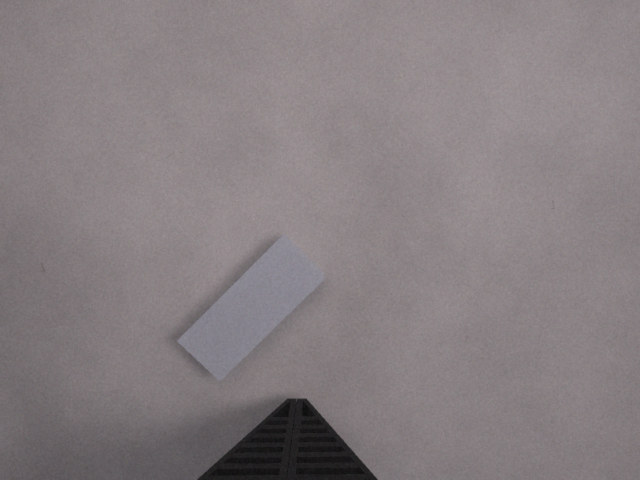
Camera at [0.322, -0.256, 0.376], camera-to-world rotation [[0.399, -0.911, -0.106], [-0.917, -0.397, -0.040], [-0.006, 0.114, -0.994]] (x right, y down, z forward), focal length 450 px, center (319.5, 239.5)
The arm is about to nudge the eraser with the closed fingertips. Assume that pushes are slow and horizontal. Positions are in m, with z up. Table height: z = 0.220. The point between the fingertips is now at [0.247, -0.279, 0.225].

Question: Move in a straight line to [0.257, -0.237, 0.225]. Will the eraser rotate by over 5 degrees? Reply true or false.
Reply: true
